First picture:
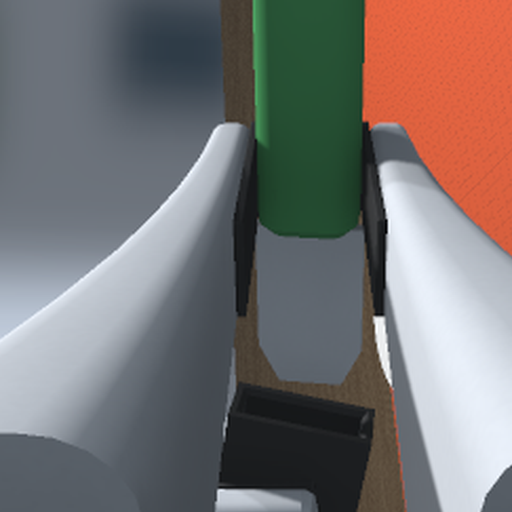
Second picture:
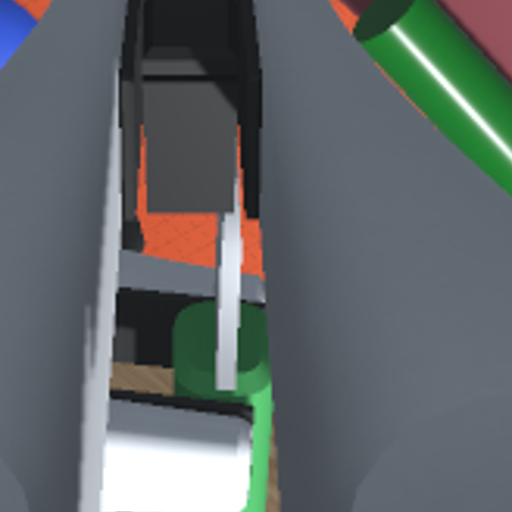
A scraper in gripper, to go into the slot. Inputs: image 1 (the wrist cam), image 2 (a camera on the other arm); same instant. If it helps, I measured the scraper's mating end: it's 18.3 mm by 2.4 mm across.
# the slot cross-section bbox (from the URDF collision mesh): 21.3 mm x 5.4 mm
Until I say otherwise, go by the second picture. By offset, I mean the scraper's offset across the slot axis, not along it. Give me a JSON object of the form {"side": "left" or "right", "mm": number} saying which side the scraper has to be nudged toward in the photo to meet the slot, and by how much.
{"side": "left", "mm": 5.0}
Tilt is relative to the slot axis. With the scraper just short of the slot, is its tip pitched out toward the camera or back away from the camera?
Back away from the camera
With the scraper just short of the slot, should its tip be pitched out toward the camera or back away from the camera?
Out toward the camera
